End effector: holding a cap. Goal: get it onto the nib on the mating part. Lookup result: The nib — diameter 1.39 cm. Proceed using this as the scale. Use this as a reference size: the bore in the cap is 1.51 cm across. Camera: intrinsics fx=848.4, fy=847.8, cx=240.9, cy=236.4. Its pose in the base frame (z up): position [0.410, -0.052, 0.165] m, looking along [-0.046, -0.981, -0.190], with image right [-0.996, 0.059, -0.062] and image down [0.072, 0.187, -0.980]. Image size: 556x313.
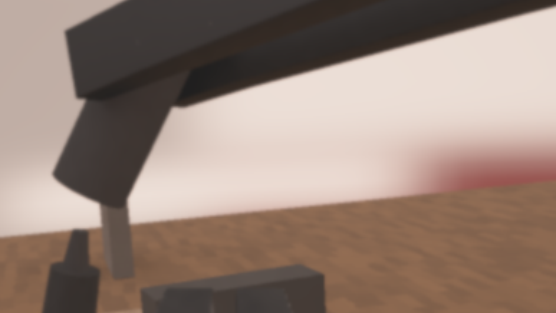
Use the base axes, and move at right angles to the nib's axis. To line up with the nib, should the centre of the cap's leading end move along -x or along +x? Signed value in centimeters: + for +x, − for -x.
0.06
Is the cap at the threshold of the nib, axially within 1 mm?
no
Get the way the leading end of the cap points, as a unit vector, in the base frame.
[0.50, -0.04, -0.86]
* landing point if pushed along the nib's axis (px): (82, 232)
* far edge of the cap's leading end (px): (89, 182)
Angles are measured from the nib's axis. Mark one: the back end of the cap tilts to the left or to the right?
right
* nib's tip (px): (80, 230)
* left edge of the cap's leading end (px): (51, 174)
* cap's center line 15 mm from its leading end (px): (114, 134)
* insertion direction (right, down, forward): [-0.17, 0.96, 0.22]
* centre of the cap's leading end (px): (88, 190)
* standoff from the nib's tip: 1.05 cm
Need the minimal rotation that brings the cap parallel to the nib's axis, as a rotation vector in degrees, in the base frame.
[0, 17, -1]
